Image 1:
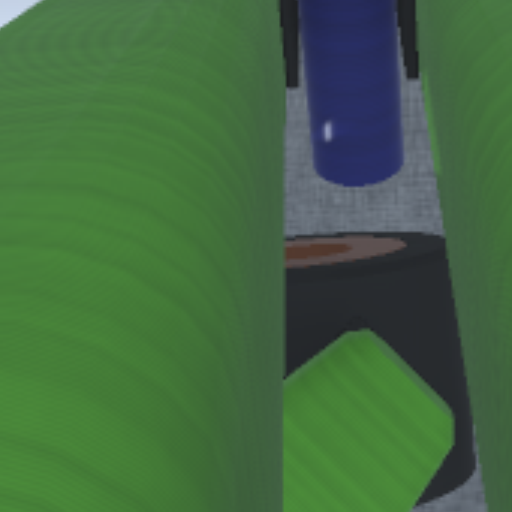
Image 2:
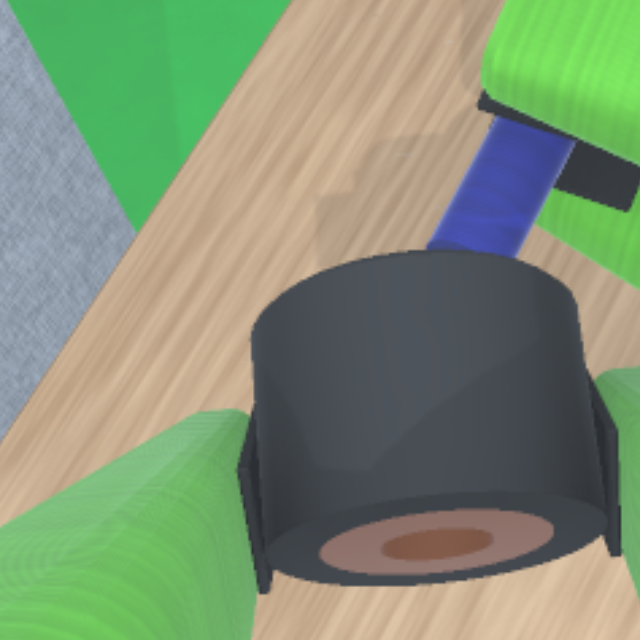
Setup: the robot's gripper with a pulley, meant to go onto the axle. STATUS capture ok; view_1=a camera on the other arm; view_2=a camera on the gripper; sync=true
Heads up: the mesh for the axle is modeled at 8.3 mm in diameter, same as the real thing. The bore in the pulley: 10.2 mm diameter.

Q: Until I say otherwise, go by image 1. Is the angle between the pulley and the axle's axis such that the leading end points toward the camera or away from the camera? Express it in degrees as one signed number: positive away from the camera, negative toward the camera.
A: 32
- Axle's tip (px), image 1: (358, 159)
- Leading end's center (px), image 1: (300, 251)
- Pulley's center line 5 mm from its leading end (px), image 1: (304, 305)
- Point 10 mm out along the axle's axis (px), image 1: (364, 246)
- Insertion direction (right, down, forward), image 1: [-0.06, -0.86, -0.51]
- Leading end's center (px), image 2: (414, 325)
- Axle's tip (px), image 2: (463, 266)
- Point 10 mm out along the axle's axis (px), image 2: (418, 351)
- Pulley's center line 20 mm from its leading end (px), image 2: (436, 535)
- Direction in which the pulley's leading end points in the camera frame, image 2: [-0.10, -0.96, 0.25]
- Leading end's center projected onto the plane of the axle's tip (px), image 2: (462, 234)
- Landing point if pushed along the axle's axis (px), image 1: (291, 163)
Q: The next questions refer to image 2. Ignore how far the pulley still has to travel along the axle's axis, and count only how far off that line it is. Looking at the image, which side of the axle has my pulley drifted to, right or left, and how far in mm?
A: Left, 1.5 mm
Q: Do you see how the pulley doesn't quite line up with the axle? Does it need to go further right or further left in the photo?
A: It needs to go further right.
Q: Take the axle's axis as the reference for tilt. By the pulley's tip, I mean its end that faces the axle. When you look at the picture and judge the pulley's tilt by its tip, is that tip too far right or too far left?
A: The tip is too far left.
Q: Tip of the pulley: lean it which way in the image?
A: Right
